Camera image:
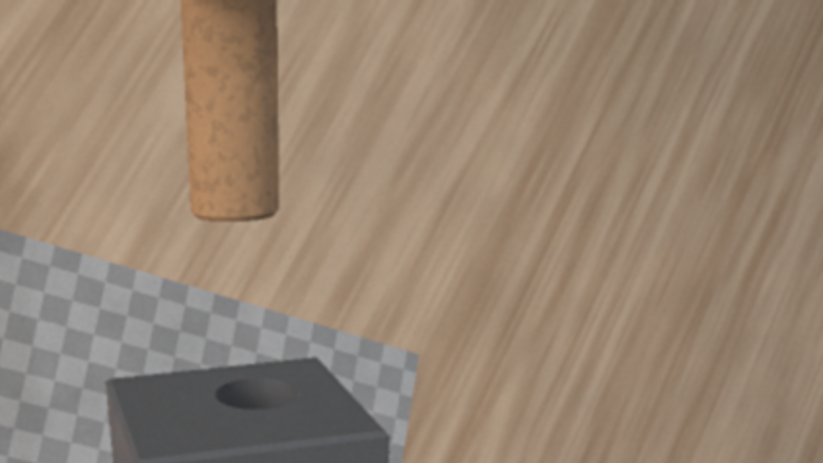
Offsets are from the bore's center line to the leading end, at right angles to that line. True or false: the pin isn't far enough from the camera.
False

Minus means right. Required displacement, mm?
-2.2 mm

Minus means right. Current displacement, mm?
2.2 mm

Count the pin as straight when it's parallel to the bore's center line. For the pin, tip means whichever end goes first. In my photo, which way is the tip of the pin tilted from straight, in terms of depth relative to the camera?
Toward the camera
